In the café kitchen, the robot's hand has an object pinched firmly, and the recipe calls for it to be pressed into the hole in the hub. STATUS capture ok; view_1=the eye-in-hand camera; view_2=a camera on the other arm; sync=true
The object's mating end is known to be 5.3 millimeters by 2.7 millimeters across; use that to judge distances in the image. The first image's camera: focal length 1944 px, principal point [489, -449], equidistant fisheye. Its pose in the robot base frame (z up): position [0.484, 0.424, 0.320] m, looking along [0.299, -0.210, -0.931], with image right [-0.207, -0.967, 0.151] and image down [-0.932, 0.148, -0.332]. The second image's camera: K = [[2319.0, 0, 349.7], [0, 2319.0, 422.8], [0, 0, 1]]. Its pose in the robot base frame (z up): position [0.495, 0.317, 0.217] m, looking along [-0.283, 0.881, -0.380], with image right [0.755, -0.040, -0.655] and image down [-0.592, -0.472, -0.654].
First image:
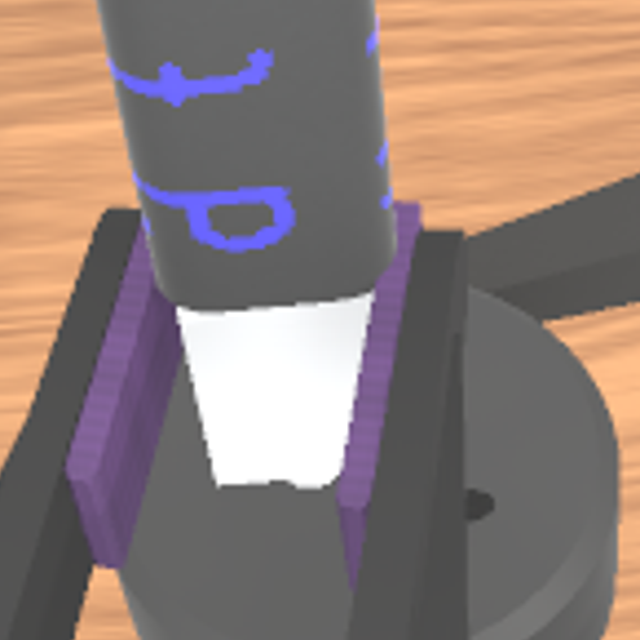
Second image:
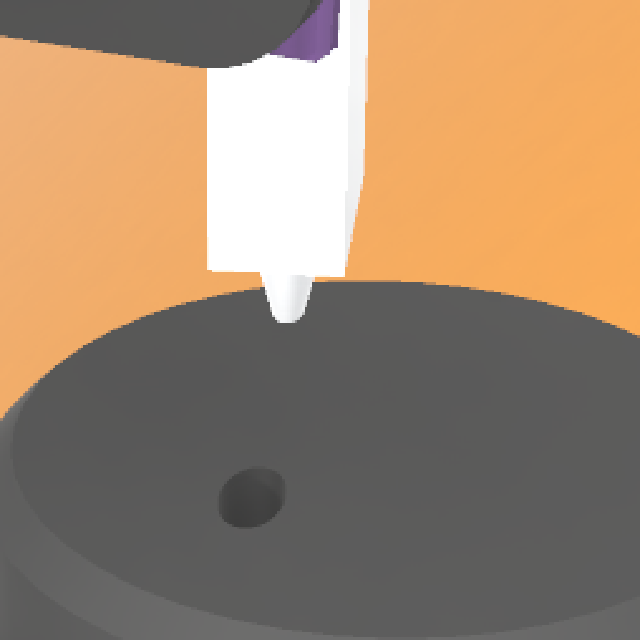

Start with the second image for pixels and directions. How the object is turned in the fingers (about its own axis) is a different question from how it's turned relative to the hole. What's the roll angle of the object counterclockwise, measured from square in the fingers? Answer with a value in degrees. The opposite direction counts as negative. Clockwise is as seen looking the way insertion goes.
13
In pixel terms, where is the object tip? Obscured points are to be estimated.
[288, 309]
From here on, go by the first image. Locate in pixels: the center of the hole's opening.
[456, 506]
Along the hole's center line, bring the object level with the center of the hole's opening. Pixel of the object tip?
[319, 514]
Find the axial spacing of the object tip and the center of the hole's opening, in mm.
5 mm
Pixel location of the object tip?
[312, 477]
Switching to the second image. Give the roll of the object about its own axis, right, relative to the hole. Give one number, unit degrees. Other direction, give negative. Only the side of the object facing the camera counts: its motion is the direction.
3
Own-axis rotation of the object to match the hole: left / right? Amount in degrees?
Left, 3 deg
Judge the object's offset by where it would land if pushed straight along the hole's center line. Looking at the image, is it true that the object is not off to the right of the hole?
No
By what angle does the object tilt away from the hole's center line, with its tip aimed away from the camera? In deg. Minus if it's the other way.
0
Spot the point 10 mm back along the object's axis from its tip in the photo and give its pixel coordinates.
[290, 115]
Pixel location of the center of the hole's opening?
[252, 496]
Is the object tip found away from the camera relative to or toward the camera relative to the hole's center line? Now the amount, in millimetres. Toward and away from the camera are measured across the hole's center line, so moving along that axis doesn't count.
Away, 10 mm
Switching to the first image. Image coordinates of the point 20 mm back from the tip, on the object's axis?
[283, 303]
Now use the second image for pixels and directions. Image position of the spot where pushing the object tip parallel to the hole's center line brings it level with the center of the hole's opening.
[287, 399]
